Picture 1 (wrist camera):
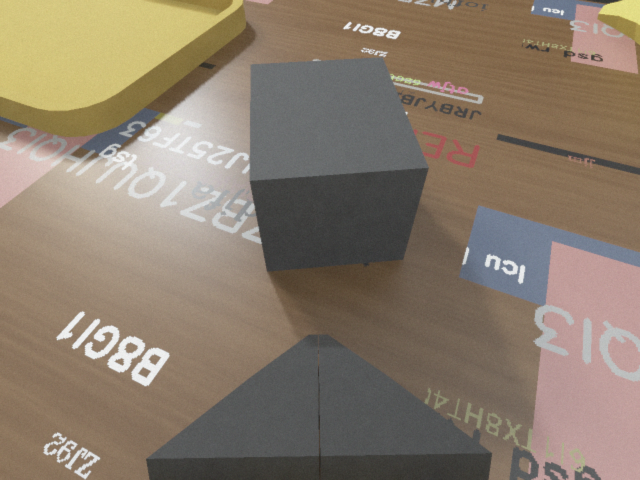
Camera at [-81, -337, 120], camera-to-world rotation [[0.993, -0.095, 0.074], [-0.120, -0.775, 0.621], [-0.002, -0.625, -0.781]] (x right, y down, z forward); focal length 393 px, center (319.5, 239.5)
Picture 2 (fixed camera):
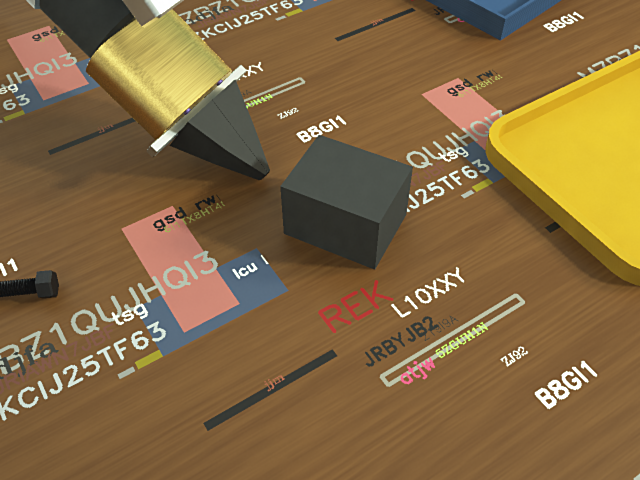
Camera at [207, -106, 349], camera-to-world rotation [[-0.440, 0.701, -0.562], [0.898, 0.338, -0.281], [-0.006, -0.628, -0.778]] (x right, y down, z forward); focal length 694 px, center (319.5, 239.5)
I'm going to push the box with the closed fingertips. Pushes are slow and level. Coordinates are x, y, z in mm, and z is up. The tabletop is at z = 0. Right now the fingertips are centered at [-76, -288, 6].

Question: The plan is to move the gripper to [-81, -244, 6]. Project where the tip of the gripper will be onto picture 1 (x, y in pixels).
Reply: [289, 238]

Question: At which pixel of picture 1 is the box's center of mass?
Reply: [326, 161]

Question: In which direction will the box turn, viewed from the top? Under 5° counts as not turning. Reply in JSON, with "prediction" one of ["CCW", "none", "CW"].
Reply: {"prediction": "CW"}

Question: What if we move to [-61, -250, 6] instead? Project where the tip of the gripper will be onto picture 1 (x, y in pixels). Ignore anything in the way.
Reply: [346, 245]
